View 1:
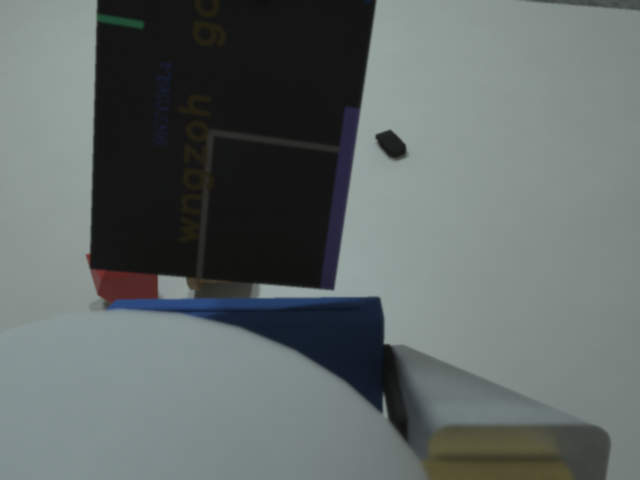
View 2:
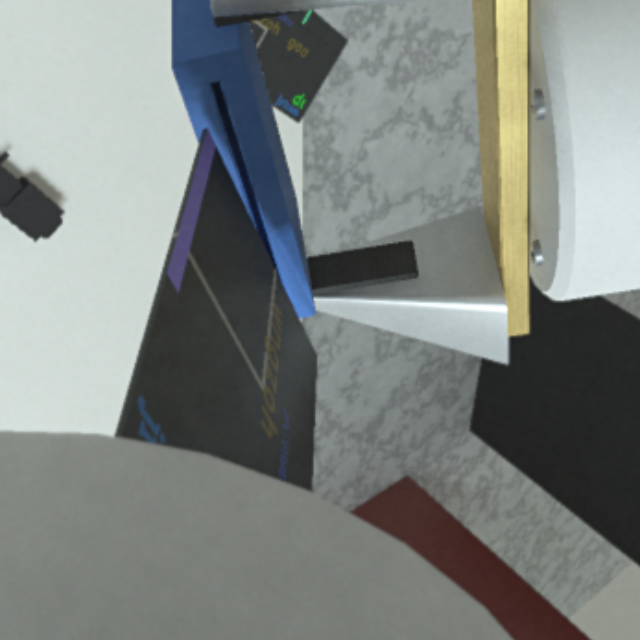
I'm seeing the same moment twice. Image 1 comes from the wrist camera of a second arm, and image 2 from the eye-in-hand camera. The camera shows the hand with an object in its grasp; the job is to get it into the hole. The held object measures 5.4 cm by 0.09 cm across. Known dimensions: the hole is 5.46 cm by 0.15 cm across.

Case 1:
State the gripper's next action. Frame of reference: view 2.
Swing the object's back end 8° to the right and 8° away from the viewer, pivoting on its tip. Turn it 9° clockwise, as seen from its back end. Shift the object 1.2 mm to the left and 4.8 mm toward the viewer. Then guide it straight in.
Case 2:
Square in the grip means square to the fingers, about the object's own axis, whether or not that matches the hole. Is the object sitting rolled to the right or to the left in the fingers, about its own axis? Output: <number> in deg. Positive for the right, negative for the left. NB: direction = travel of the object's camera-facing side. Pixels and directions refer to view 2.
-14
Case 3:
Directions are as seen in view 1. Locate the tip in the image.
(216, 279)
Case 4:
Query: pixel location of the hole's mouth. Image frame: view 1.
(241, 309)
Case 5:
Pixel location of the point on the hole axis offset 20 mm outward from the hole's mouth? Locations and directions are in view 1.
(233, 226)
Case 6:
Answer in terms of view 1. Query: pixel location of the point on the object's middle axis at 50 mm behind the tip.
(237, 45)
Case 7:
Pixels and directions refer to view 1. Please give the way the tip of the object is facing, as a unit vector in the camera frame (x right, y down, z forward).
[-0.13, 0.97, 0.21]
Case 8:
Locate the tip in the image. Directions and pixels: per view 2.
(266, 253)
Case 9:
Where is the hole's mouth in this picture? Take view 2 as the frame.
(254, 208)
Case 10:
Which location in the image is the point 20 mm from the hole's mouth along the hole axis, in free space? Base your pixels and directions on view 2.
(262, 281)
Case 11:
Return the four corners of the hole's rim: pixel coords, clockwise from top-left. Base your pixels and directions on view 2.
(211, 88), (220, 86), (287, 301), (280, 303)
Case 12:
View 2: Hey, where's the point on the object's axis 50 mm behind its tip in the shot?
(239, 458)
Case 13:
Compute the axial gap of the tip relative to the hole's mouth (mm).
7.7 mm
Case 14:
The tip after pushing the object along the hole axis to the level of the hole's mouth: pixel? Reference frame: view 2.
(262, 226)
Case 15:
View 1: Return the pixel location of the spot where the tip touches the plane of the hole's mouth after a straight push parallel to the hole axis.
(220, 310)
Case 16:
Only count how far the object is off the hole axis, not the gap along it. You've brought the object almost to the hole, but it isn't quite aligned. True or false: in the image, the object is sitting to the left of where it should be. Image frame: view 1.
True
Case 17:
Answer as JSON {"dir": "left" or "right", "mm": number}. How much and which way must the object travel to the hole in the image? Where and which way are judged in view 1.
{"dir": "right", "mm": 4.9}
